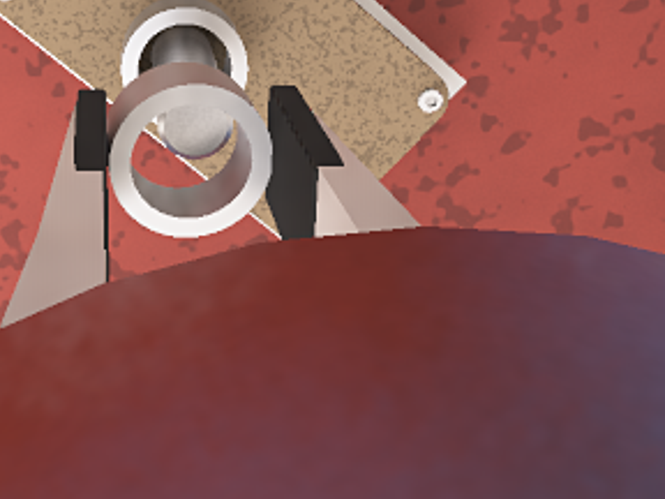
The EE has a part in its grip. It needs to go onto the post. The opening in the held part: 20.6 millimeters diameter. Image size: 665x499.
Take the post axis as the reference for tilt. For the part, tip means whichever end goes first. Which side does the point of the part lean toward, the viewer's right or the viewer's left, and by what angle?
The viewer's left, 5°
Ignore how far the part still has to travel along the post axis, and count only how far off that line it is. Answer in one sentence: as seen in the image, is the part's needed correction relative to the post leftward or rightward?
Its needed correction is rightward.
